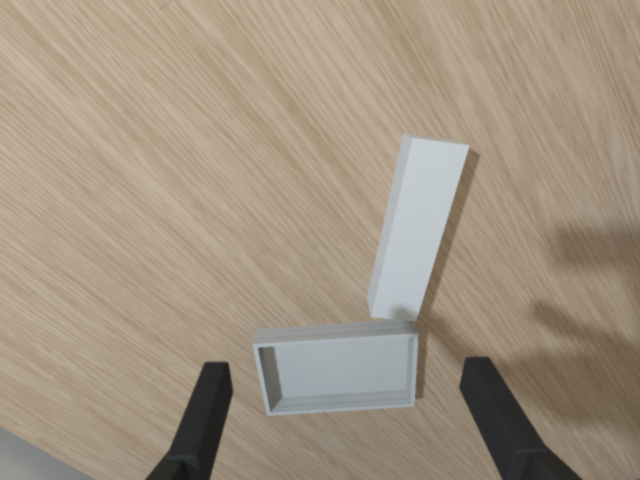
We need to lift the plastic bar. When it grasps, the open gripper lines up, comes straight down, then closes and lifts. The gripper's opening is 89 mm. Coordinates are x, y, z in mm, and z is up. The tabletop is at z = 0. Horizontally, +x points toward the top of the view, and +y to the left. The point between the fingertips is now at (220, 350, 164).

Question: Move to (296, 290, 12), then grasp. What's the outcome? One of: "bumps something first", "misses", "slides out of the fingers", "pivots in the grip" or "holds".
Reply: slides out of the fingers

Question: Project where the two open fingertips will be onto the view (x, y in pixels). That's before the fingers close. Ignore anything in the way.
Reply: (354, 127) and (480, 125)

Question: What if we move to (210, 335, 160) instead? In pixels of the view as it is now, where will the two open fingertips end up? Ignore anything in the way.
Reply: (273, 386) and (489, 382)

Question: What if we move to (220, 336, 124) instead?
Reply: (279, 313) and (458, 310)
